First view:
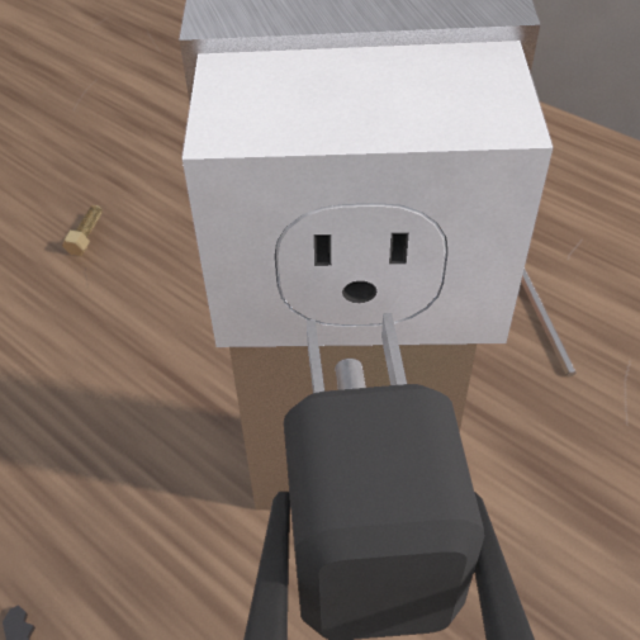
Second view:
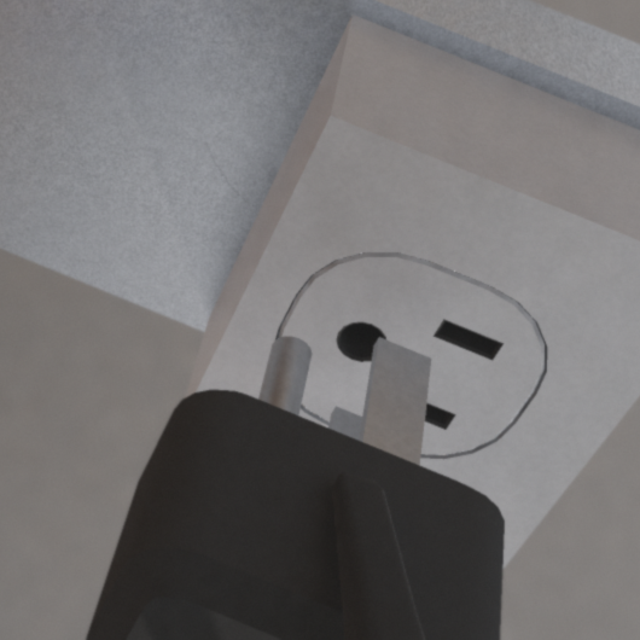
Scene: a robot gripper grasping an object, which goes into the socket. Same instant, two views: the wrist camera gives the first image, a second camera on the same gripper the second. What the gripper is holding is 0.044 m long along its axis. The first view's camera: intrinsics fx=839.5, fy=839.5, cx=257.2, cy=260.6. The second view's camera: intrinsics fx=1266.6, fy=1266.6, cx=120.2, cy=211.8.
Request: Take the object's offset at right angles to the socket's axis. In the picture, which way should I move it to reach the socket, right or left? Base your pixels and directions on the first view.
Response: right
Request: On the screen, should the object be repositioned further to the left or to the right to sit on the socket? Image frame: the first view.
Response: It should be repositioned further to the right.
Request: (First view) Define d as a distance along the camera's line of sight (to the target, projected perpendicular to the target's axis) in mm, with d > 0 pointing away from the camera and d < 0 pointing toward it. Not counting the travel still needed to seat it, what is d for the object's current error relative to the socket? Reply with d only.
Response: 8.8
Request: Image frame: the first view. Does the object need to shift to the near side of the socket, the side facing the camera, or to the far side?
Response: near
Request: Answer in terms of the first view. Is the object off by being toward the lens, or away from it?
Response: Away from the lens, 8.8 mm.
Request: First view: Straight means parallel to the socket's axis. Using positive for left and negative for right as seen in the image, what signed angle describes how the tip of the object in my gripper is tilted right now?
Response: 5°
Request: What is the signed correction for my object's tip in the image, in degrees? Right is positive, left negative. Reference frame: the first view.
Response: 5°
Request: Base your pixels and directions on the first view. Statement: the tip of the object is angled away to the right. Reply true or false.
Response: false
